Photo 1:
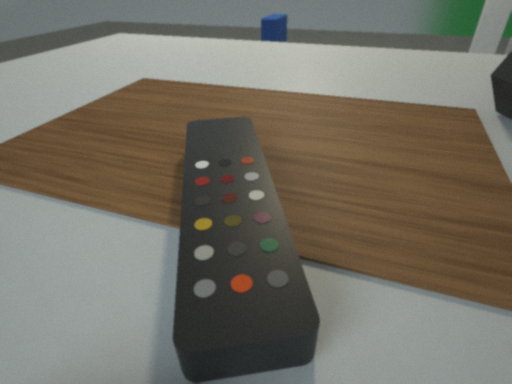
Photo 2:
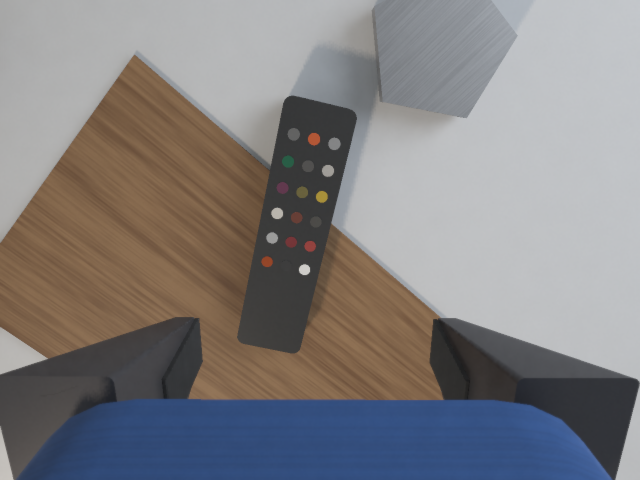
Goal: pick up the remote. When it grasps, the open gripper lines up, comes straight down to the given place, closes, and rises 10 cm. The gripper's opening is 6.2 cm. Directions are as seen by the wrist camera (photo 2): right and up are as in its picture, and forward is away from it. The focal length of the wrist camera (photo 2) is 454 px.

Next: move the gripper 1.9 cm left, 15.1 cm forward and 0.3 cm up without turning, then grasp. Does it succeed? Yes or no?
No

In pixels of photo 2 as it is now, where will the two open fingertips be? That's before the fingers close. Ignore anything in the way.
[235, 279] and [338, 279]

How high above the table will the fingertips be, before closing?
3.1 cm
